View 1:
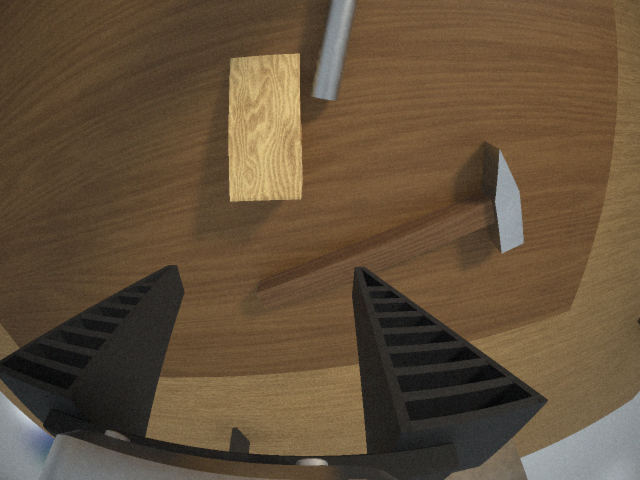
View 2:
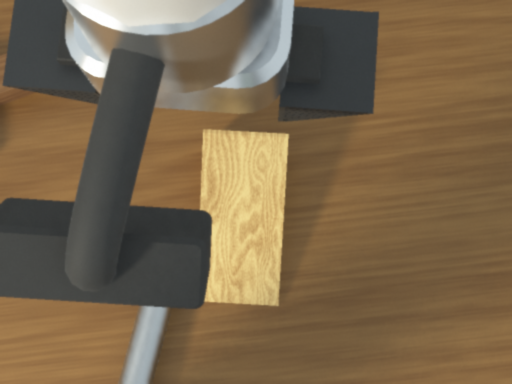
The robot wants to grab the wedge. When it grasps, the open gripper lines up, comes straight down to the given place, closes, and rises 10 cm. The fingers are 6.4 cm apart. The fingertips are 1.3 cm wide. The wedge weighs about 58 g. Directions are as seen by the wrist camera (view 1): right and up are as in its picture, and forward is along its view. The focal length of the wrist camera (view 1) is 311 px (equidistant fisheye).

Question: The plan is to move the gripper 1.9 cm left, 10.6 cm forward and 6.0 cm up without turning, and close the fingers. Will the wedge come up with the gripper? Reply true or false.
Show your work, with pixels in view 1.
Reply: Open fingertips: (222, 177) and (310, 176)
Their height above the table: 2.0 cm
Way in: clear.
The fingers overlap it by 1.7 cm from their tips.
Width at the pads: 4.8 cm
Once gripped, the pads press on it head-on.
Weight: about 58 g
Center of mass: (266, 142), 2.4 cm horizontally from the middle of where it's gripped
The pads can hold that.
Answer: true

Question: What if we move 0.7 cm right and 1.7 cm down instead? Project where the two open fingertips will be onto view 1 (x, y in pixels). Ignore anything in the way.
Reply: (200, 324) and (372, 327)

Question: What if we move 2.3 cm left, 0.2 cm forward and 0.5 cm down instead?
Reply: (135, 288) and (290, 295)

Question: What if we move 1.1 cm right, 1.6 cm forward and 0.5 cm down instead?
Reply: (220, 288) and (374, 289)

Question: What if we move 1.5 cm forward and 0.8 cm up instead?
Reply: (195, 255) and (349, 256)
